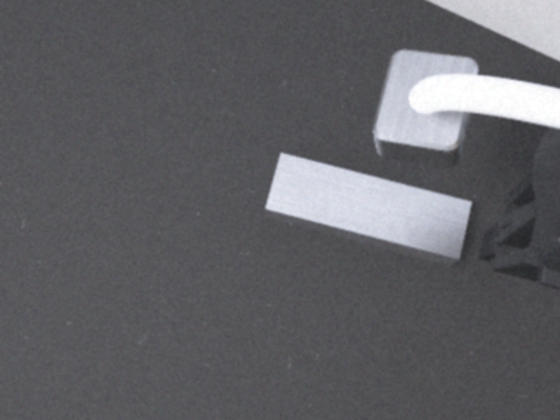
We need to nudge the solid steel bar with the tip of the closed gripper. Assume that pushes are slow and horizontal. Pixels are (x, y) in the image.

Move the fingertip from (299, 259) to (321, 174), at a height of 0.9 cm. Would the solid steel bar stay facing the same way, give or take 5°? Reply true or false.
false
